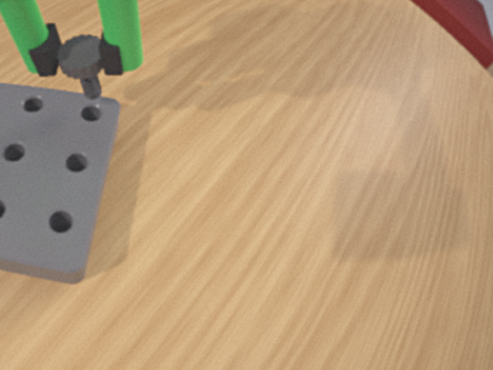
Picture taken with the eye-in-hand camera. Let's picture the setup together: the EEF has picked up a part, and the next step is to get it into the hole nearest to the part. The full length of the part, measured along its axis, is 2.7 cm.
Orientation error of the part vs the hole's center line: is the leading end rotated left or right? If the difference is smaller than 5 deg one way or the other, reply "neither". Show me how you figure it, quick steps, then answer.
Leading end at (93, 93)
20 mm back along its center line: (84, 63)
If it were straight, that would be at (94, 59)
The difference has a component of 10.1 px left
At about 2.53 px/mm, that's 10.1 / 2.53 = 4.0 mm
Its tail end leans asin(4.0 / 20) = 12° that way, so its leading end points right
Answer: right
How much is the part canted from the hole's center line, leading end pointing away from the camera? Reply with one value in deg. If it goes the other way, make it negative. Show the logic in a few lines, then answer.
Leading end at (93, 93)
20 mm back along its center line: (84, 63)
If it were straight, that would be at (94, 59)
The difference has a component of 3.0 px toward the camera
At about 1.62 px/mm, that's 3.0 / 1.62 = 1.9 mm
Its tail end leans asin(1.9 / 20) = 5° that way, so its leading end points away from the camera
Answer: 5
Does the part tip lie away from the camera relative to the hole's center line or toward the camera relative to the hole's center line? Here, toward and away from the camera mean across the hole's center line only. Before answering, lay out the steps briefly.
Leading end at (93, 93), hole at (91, 112)
Gap along the axis ≈ 7.4 mm
Pushed straight in, it lands at (92, 104)
Its miss has a component of 8.2 px away from the camera
Scale that way ≈ 1.64 px/mm
Offset = 8.2 / 1.64 = 5.0 mm
Answer: away
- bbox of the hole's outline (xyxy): [80, 104, 101, 120]
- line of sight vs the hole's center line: 41 deg
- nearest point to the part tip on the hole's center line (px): (91, 101)
